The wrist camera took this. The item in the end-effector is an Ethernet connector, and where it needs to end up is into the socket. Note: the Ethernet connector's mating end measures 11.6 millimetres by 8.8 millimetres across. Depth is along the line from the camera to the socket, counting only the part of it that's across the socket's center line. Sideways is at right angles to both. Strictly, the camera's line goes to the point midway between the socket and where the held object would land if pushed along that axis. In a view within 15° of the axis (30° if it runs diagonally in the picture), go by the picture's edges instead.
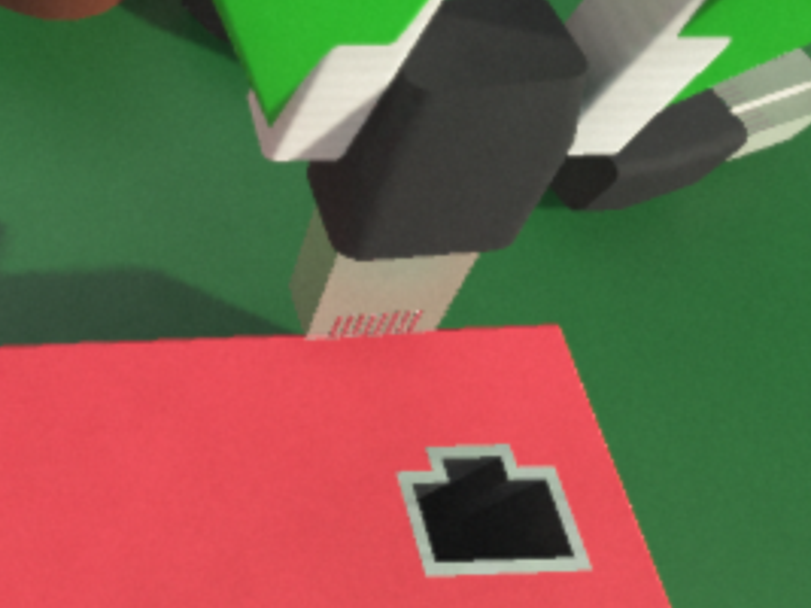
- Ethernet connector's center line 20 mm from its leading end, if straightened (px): (466, 194)
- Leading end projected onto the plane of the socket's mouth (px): (352, 314)
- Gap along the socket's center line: 1.3 mm
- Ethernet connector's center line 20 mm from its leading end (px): (422, 164)
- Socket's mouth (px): (491, 520)

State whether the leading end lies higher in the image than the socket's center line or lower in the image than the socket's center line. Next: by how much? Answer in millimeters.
Higher, 21.0 mm

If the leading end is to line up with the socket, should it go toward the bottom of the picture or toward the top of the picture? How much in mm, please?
Down, 21.0 mm

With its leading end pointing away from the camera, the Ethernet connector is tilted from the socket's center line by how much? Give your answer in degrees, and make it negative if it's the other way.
1

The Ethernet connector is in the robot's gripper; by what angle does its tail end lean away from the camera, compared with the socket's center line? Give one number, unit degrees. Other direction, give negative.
-1
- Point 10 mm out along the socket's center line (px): (561, 488)
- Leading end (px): (358, 309)

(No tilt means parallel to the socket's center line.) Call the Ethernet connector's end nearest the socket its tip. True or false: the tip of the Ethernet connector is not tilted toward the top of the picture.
True

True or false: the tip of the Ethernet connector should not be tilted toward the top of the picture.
False
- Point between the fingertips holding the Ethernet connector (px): (426, 124)
